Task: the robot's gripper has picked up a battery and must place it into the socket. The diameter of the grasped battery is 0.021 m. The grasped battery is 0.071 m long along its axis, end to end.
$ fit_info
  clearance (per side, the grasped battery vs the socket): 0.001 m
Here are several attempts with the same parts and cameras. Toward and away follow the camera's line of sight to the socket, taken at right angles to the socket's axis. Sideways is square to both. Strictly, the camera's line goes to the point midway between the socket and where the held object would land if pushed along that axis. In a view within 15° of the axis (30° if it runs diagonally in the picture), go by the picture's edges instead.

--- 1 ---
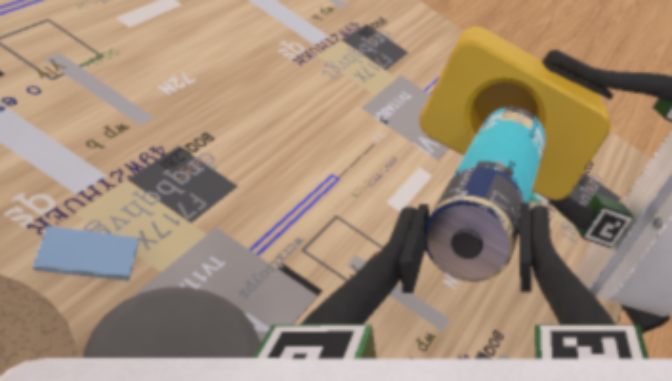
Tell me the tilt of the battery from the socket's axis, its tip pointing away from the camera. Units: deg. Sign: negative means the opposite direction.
-2
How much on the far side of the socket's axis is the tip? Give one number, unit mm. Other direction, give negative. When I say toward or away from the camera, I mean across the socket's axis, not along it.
4
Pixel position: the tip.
x=512, y=138
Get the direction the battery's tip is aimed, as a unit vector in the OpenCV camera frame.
[0.17, -0.44, 0.88]

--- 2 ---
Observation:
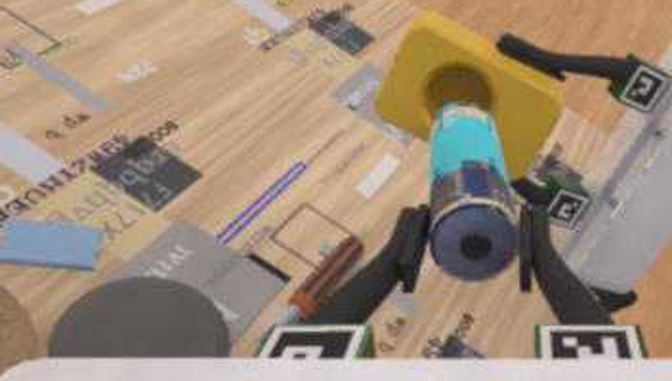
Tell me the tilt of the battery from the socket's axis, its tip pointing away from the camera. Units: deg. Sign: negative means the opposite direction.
-1
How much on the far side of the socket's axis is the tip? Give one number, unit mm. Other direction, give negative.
6
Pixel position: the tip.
x=462, y=132
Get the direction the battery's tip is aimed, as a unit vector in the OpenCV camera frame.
[-0.08, -0.47, 0.88]

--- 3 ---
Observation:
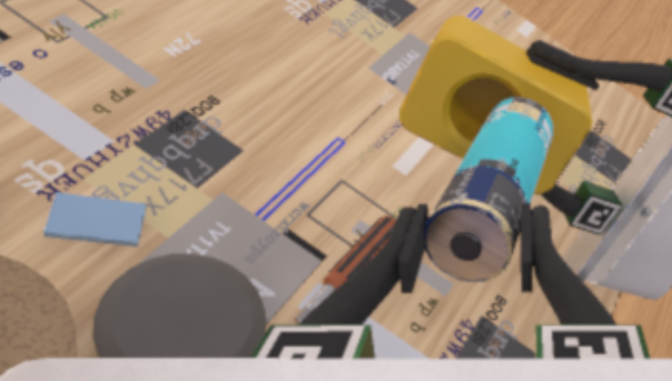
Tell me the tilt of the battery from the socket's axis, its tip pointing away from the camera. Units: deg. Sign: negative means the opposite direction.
-1
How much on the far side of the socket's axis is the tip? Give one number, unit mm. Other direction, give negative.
1
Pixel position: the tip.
x=520, y=128
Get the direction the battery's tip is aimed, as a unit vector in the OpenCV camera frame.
[0.21, -0.49, 0.85]

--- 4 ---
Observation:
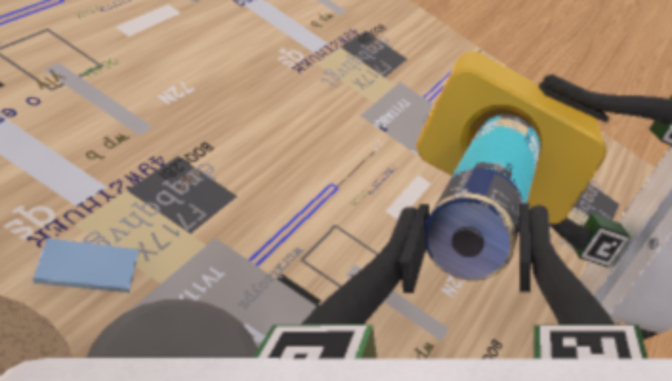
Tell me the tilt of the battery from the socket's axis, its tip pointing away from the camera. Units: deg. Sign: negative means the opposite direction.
1
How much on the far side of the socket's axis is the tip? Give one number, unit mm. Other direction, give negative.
-1
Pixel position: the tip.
x=507, y=146
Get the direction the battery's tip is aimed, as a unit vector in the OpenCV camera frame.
[0.15, -0.40, 0.90]

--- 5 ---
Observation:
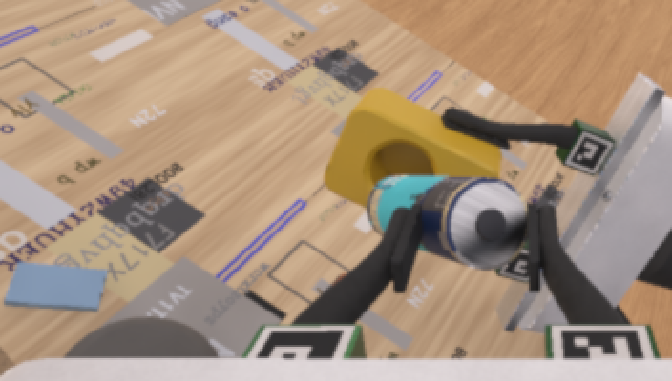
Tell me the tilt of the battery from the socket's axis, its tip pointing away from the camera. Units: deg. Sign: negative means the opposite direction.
31
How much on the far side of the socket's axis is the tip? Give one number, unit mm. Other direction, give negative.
0
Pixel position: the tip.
x=398, y=208
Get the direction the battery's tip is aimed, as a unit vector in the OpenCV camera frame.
[-0.42, -0.06, 0.91]

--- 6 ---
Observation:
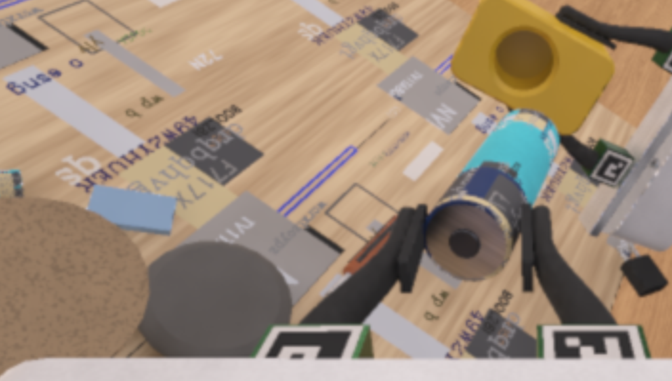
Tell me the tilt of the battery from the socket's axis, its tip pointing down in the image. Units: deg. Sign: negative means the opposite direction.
-1
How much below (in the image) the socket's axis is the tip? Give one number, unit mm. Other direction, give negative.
14
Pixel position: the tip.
x=526, y=140
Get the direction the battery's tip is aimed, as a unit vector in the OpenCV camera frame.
[0.25, -0.43, 0.87]

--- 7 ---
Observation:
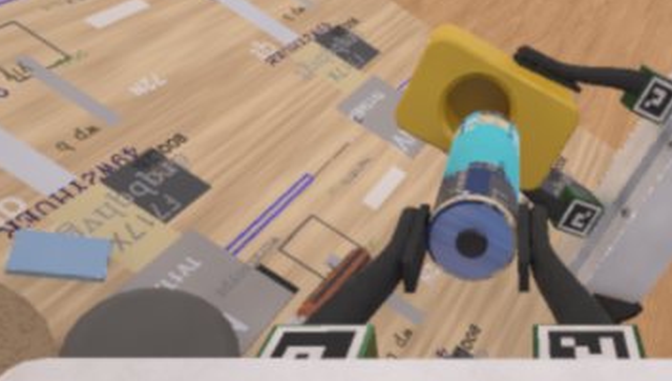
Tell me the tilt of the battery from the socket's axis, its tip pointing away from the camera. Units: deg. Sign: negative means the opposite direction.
0
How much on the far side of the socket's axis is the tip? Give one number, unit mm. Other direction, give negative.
6
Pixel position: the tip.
x=487, y=142
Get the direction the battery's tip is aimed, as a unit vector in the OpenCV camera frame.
[0.04, -0.42, 0.90]

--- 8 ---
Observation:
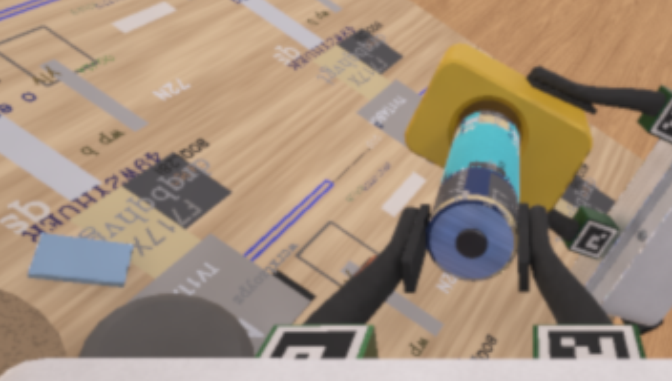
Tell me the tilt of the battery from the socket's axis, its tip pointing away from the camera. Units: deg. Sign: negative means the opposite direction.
0
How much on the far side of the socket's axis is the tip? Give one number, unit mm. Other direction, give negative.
0
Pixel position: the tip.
x=487, y=142
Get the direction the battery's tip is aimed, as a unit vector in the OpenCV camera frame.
[0.04, -0.42, 0.90]
